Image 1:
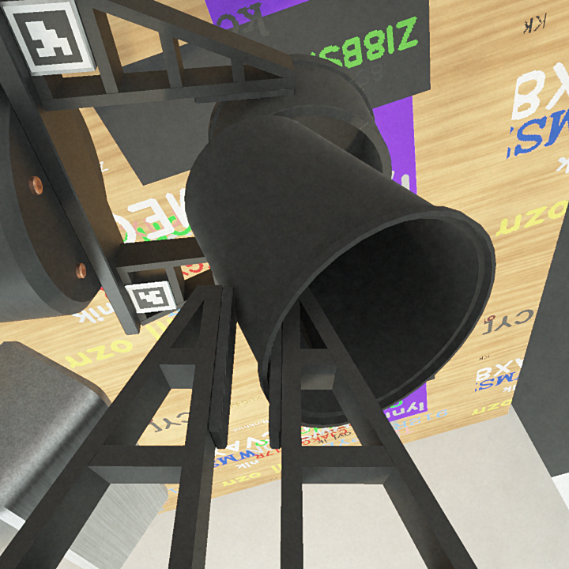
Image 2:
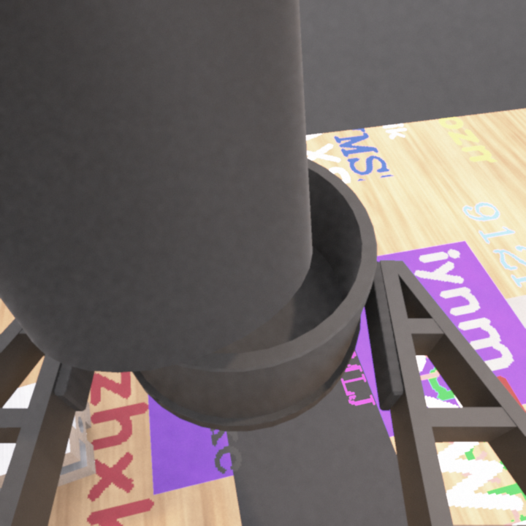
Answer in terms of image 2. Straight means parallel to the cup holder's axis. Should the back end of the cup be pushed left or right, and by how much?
Right, 4°
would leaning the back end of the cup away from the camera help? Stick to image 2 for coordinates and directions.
no
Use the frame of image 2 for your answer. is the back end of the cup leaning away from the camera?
yes
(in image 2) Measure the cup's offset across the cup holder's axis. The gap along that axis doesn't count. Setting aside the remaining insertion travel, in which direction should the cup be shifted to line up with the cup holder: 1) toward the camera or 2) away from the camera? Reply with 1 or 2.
2
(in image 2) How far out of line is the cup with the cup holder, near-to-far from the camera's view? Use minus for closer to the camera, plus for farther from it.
-12.3 mm
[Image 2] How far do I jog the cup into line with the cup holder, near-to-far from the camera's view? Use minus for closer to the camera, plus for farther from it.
+12.3 mm
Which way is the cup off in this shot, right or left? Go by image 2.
It's off to the left.
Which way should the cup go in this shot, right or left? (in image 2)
It should go right.
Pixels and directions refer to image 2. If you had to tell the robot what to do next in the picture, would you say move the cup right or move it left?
I'd say move it right.
